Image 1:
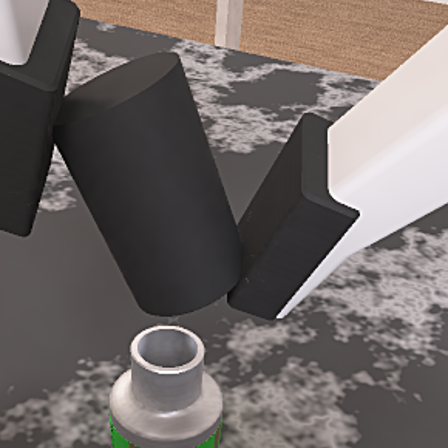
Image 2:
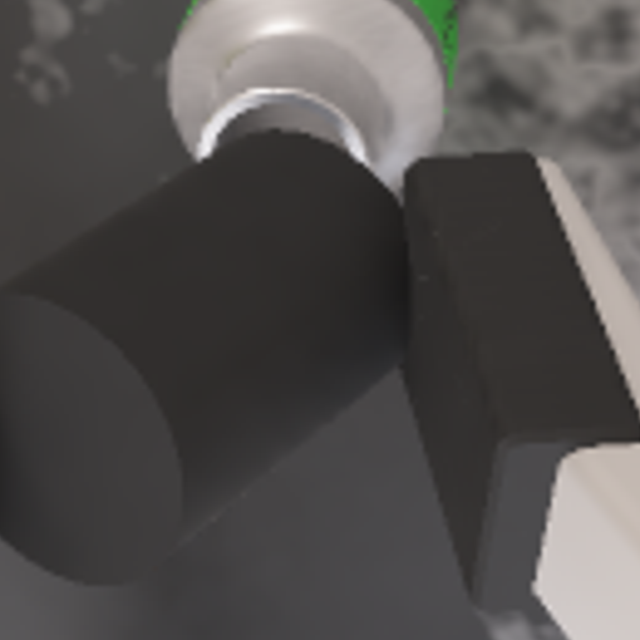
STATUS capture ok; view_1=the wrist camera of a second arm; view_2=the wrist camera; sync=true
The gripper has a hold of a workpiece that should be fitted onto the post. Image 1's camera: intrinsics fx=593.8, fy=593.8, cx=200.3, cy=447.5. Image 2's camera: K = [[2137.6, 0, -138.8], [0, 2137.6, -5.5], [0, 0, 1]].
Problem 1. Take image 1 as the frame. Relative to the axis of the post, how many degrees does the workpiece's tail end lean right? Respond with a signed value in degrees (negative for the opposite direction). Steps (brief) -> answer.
Leading end at (191,279)
30 mm back along its center line: (110,89)
If it were straight, that would be at (202,77)
The difference has a component of 92.2 px left
At about 7.69 px/mm, that's 92.2 / 7.69 = 12.0 mm
Its tail end leans asin(12.0 / 30) = 24° that way, so its leading end points right
Answer: -24
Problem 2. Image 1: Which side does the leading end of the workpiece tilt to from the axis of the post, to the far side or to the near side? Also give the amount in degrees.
Near side, 3°
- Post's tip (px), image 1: (167,347)
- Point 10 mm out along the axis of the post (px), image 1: (168,301)
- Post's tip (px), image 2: (281,167)
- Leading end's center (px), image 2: (306,257)
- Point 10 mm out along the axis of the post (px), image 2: (262,229)
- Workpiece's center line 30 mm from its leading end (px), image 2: (52,439)
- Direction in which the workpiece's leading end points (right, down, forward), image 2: [0.67, -0.29, 0.68]
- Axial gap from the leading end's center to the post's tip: 14.2 mm
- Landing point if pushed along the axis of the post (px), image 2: (330,166)
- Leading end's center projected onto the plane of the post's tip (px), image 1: (187,346)
